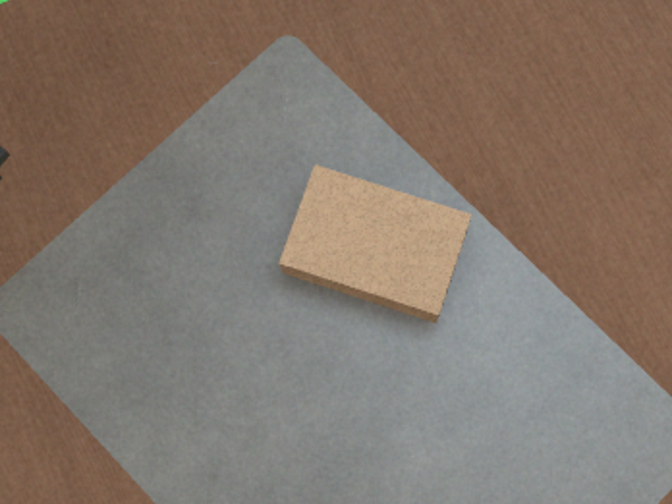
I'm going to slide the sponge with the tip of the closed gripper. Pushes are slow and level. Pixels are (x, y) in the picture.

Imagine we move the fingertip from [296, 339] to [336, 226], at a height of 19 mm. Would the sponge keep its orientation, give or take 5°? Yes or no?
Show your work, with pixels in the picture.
In the picture, it goes mostly up.
The center of mass is at [376, 244].
The push's line passes left of the center of mass.
Pushing up, left of the center of mass, turns it clockwise.
Answer: No
